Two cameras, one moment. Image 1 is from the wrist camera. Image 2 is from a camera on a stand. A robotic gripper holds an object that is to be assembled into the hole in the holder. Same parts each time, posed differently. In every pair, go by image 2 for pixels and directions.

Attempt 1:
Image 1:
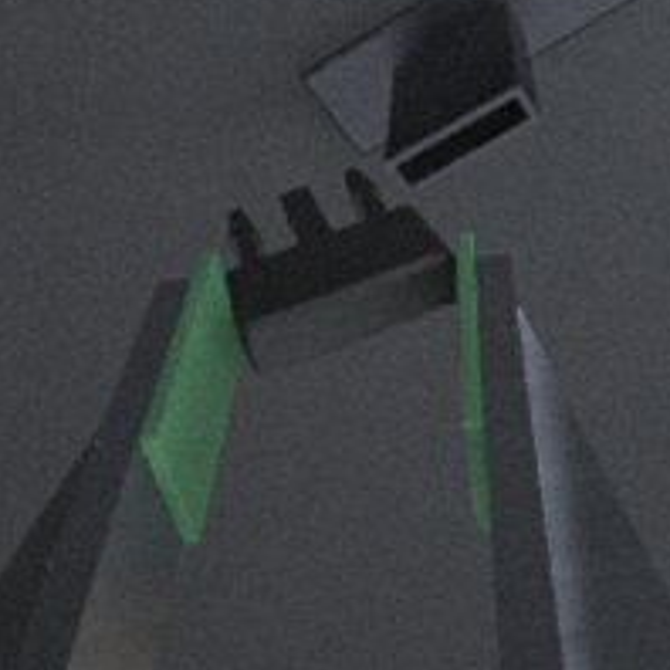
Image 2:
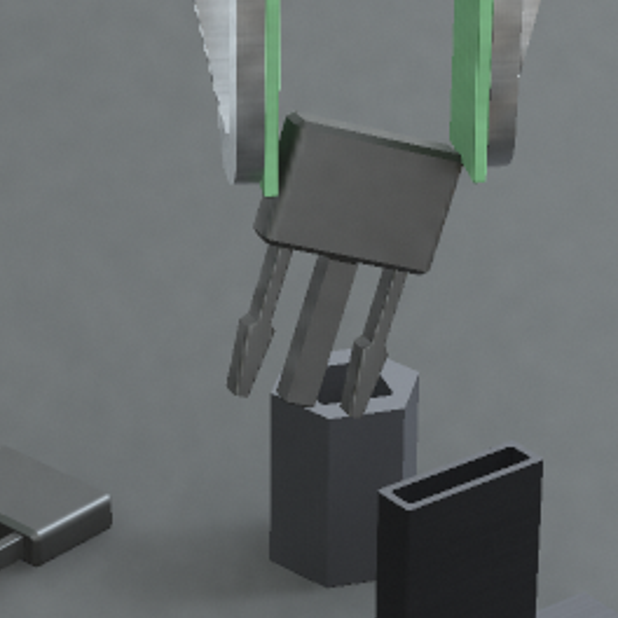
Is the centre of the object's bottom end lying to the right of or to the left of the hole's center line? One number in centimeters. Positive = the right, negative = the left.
-2.58
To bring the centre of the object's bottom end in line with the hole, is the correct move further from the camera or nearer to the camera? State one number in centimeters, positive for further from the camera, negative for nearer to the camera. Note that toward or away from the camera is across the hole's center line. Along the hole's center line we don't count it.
+0.55
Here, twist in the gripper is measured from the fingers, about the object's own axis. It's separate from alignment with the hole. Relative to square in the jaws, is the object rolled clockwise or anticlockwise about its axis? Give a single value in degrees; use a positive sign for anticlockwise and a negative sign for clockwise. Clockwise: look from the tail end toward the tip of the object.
+9
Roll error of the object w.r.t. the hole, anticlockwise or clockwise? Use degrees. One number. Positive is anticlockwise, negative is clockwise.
-19
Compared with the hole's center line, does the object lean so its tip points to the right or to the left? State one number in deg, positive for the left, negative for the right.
+16
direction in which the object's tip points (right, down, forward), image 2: [-0.28, 0.93, 0.25]

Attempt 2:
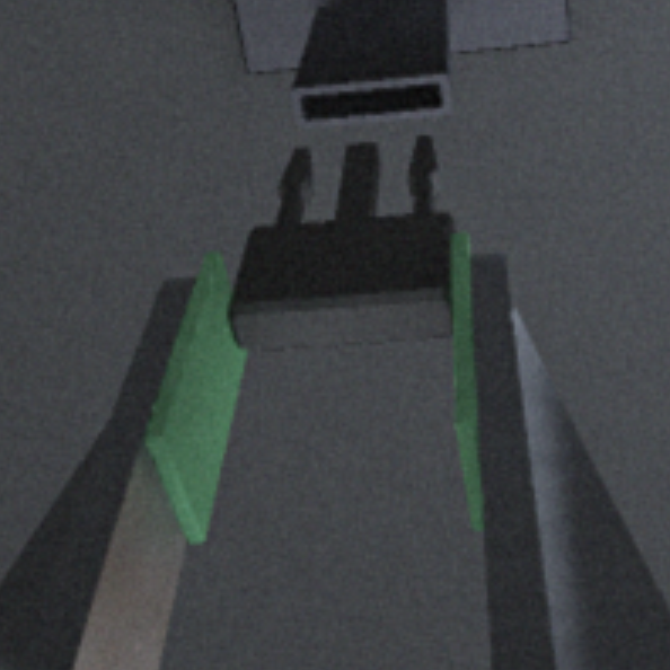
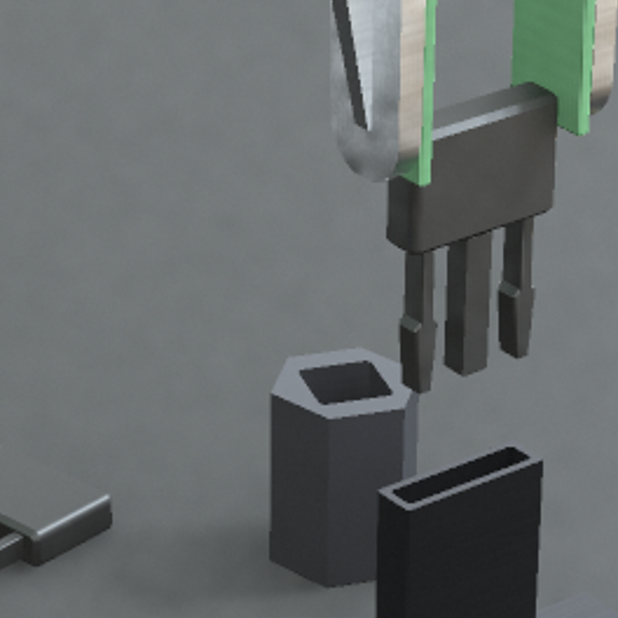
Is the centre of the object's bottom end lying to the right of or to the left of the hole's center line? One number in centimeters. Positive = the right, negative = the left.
0.00
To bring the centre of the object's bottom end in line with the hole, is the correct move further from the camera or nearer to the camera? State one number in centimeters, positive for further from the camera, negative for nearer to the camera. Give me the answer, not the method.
0.00
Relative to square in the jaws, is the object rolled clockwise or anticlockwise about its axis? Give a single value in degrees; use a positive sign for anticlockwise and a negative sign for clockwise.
0
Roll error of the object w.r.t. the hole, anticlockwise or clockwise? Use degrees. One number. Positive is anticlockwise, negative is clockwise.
0
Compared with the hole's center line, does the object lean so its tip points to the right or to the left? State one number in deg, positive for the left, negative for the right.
0
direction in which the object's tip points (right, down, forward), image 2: [0.00, 0.89, 0.46]

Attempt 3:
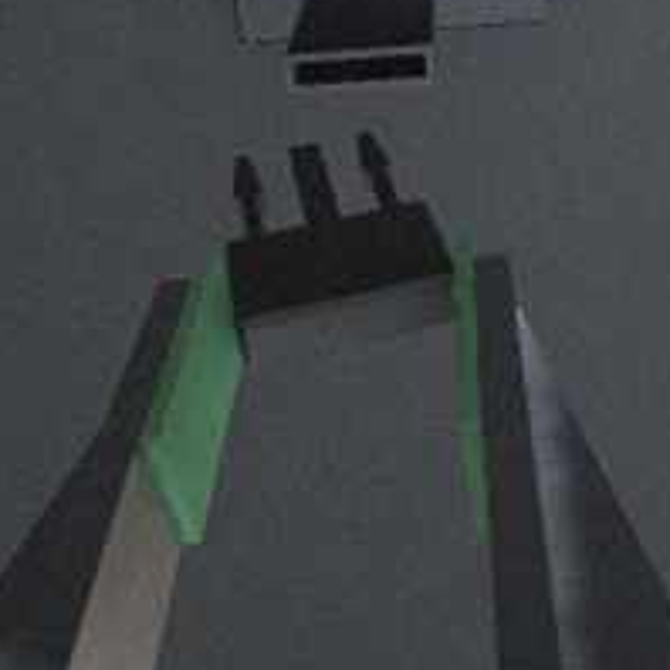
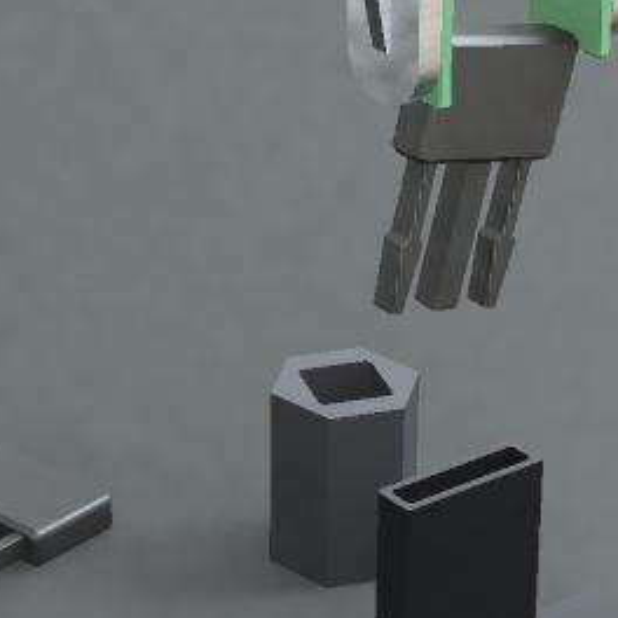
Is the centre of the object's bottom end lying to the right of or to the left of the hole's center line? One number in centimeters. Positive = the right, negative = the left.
-0.49
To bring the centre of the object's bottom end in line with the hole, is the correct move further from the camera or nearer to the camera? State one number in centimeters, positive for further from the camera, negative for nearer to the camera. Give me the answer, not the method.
+0.40
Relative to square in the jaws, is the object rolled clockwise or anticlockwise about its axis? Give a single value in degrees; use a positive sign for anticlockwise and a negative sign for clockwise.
0
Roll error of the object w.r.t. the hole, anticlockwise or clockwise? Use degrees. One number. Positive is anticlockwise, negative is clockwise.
+2
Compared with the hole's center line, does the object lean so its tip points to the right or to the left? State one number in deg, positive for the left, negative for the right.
+11
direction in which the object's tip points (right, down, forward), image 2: [-0.20, 0.92, 0.33]

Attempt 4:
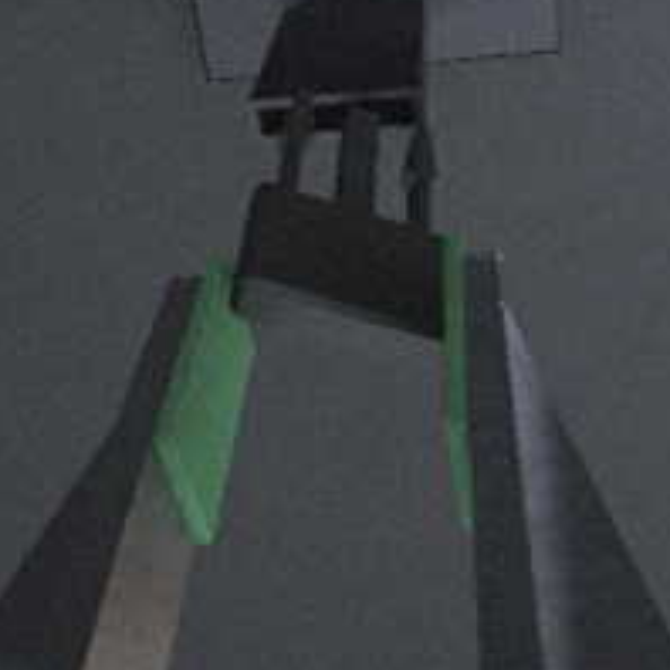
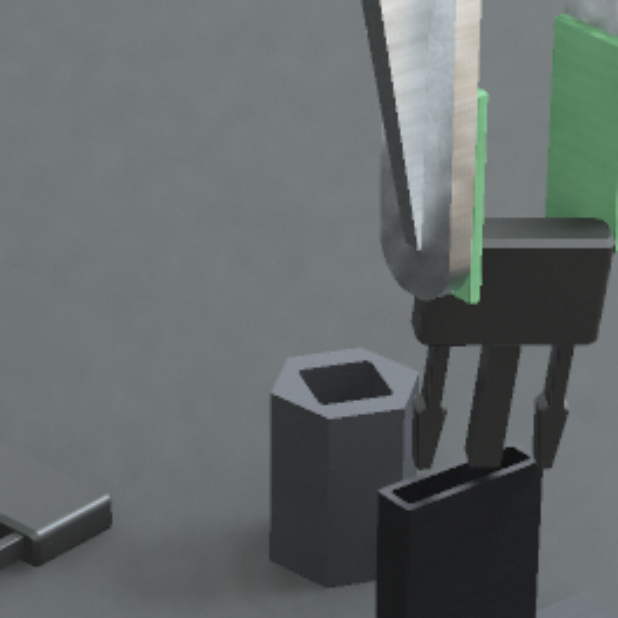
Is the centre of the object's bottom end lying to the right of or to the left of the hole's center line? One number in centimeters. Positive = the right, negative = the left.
+0.31
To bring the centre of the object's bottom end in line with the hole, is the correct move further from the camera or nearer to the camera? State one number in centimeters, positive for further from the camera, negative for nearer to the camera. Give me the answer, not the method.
-0.25
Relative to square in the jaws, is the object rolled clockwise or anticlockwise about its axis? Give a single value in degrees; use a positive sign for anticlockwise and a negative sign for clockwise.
-29
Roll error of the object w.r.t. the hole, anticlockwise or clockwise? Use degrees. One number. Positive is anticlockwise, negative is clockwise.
-28
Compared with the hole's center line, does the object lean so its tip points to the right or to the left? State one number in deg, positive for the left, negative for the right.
+6
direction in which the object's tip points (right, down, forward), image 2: [-0.09, 0.81, 0.58]

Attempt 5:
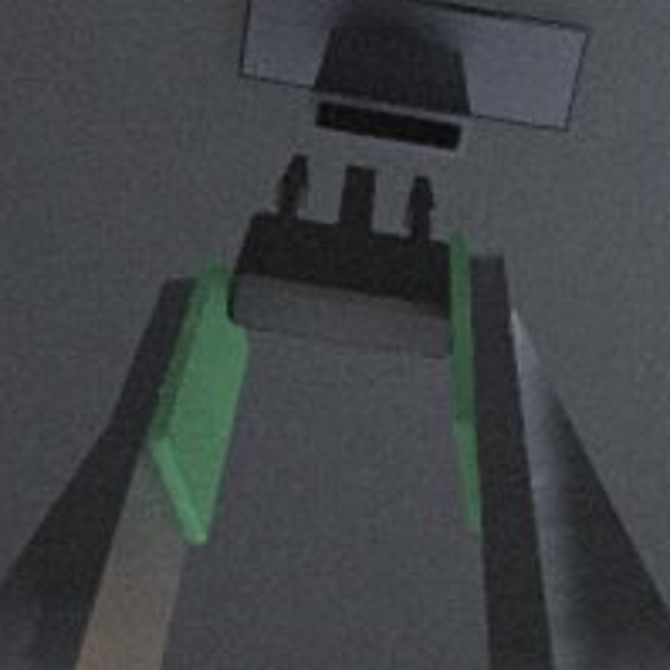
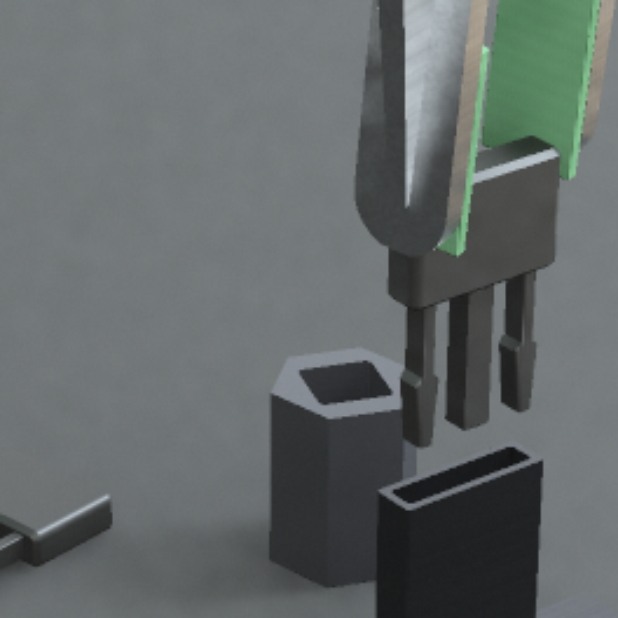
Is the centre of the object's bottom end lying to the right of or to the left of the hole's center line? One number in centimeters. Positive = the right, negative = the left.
+0.05
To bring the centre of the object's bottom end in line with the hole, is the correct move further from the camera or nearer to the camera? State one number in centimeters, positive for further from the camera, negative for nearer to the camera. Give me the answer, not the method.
+0.59
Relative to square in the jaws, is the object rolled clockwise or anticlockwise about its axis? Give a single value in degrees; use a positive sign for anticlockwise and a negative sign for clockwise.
-17
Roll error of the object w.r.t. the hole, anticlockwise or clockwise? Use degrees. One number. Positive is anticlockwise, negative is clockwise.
0
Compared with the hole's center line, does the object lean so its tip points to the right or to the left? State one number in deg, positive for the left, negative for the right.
0
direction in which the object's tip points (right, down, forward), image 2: [0.00, 0.89, 0.46]

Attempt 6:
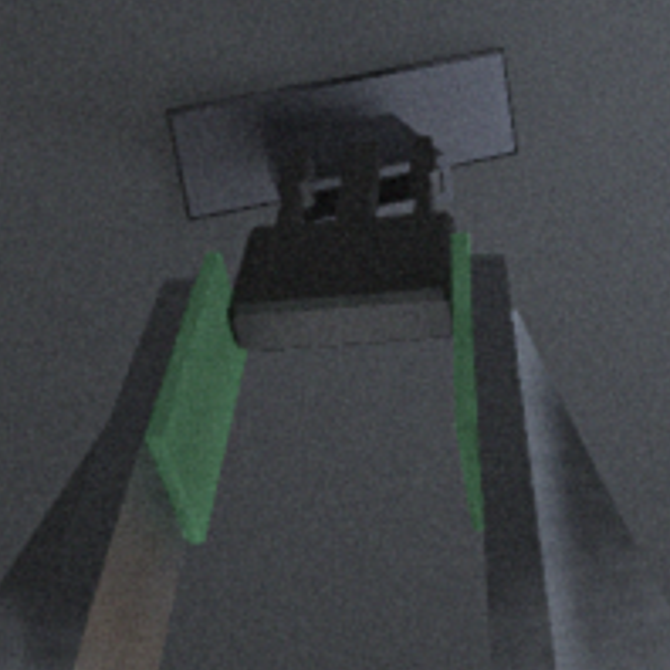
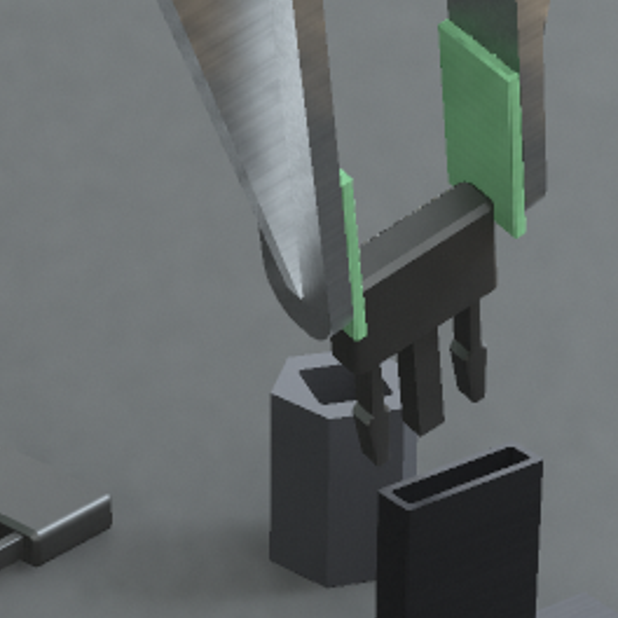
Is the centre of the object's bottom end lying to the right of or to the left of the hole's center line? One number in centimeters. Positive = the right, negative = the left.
-0.61
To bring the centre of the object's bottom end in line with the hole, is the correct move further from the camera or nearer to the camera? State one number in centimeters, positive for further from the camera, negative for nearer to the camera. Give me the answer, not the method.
-0.57
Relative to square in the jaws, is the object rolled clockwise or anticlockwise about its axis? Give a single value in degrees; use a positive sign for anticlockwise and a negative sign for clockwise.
0
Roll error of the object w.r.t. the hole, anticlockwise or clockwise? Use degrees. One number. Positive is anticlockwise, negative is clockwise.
0
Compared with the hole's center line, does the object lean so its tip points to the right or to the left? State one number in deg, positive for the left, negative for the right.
-4
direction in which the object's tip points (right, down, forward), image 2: [0.10, 0.66, 0.75]
